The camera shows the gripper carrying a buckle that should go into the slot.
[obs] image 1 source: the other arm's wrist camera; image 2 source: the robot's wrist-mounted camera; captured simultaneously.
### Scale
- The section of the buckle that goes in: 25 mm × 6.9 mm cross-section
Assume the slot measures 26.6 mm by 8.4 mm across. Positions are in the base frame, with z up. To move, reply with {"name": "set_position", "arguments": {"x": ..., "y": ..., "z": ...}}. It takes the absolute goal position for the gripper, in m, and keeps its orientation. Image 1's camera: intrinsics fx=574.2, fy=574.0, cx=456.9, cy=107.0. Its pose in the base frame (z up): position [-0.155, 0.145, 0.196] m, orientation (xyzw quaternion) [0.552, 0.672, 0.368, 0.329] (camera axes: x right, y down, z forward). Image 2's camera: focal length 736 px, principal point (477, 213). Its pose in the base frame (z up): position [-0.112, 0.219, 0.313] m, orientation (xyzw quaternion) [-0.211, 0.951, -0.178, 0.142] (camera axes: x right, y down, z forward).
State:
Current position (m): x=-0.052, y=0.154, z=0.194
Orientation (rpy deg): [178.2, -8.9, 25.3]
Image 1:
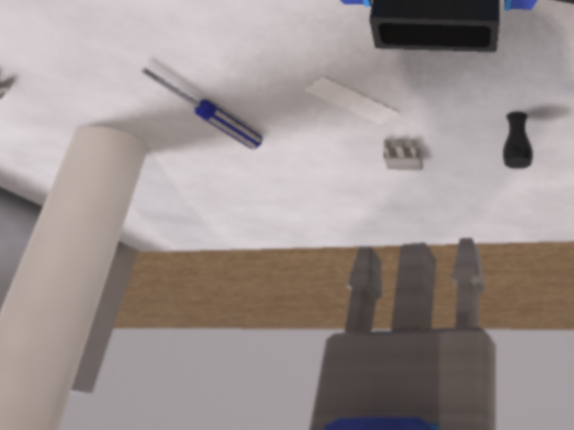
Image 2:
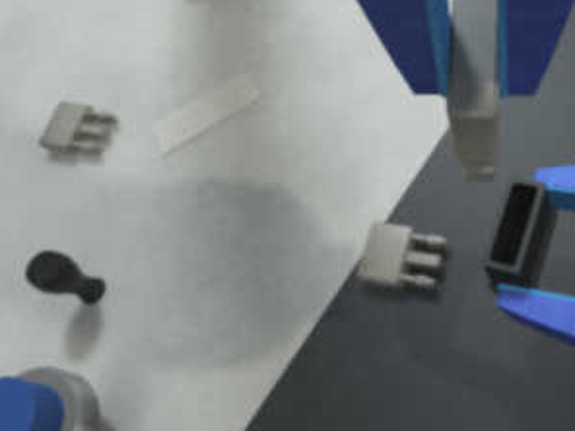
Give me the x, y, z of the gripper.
x=-0.052, y=0.154, z=0.194

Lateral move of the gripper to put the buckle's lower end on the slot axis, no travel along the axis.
{"name": "set_position", "arguments": {"x": -0.052, "y": 0.154, "z": 0.194}}
